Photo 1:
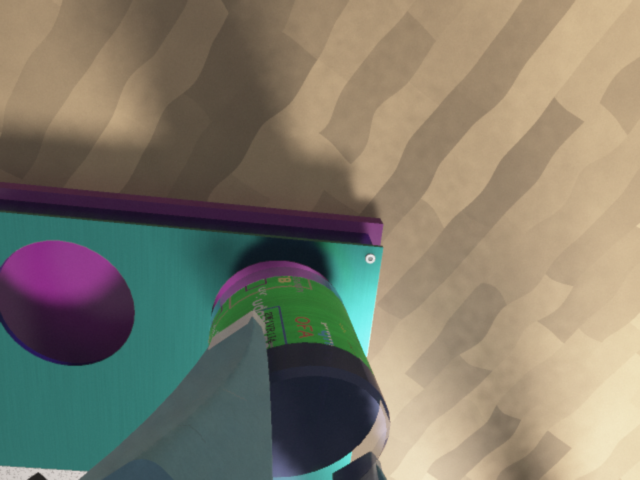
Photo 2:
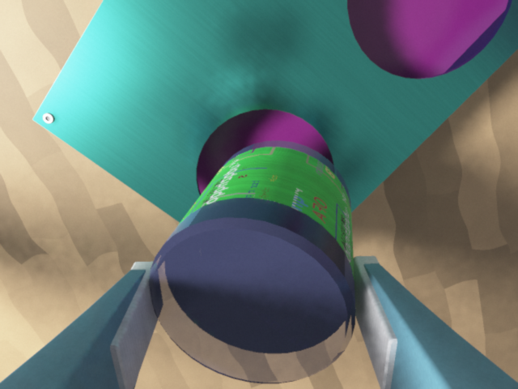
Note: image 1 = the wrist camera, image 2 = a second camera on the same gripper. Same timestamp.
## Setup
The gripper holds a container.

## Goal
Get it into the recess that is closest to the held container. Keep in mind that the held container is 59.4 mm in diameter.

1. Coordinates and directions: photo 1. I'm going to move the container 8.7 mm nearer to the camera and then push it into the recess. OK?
Not yet. That move goes the wrong way. Tilt the container's rear end 10 degrees to the left and 5 degrees nearer to the camera, pivoting on its leading end. Move the container 8.7 mm further from the camera. Then guide it straight in.
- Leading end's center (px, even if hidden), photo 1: (279, 324)
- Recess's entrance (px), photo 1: (278, 323)
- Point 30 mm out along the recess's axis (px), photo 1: (274, 358)
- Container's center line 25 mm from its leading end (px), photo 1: (285, 361)
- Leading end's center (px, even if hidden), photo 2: (280, 205)
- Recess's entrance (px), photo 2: (265, 179)
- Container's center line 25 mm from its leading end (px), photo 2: (270, 235)
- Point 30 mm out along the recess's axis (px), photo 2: (265, 205)
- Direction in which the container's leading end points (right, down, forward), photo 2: [0.20, -0.44, 0.88]
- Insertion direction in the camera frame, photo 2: [0.01, -0.38, 0.93]
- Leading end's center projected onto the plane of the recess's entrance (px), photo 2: (278, 190)
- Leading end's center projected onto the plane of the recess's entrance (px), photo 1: (281, 307)
